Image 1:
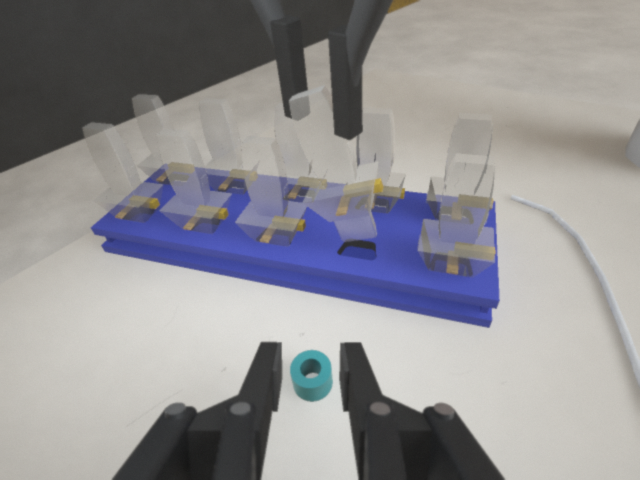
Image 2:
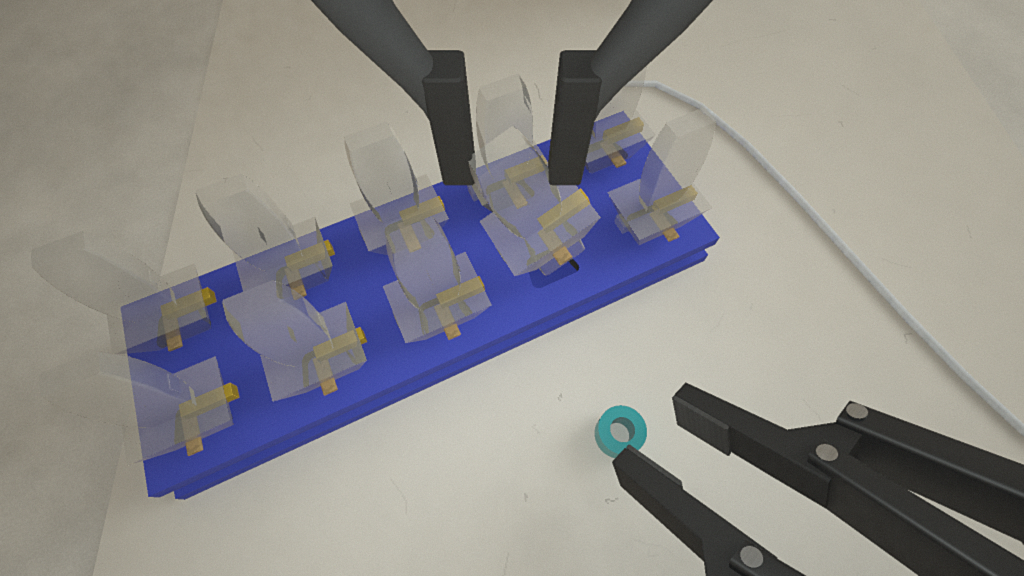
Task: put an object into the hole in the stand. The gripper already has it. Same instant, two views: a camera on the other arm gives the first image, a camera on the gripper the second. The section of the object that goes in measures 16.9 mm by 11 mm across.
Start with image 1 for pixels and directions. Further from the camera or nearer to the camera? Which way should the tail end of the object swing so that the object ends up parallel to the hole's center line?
Nearer

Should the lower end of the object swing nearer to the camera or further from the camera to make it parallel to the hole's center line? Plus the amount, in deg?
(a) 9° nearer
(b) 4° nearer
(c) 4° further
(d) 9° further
c

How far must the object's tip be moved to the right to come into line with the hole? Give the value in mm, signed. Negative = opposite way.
-1.1

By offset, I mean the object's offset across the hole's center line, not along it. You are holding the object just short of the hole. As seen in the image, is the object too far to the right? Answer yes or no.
Yes

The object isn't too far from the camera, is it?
No, it isn't.

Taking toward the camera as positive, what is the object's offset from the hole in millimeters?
1.7 mm

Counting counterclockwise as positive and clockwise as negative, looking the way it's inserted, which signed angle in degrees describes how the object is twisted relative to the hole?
4°

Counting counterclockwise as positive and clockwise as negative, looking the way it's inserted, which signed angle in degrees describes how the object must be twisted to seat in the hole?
-4°
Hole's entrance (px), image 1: (358, 248)
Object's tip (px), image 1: (360, 232)
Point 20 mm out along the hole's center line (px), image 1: (358, 216)
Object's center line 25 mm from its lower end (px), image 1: (343, 187)
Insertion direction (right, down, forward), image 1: [0.07, 0.75, 0.65]
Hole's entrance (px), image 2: (550, 265)
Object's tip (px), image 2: (557, 251)
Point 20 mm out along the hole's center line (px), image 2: (553, 238)
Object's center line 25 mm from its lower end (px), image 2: (540, 223)
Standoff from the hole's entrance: 11.6 mm
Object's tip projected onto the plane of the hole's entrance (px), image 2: (555, 267)
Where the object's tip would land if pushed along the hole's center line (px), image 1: (360, 251)

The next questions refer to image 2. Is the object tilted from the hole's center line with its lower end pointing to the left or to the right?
Right

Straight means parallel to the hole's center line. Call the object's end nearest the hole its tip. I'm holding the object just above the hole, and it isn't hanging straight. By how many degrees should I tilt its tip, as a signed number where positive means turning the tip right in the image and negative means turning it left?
-15°
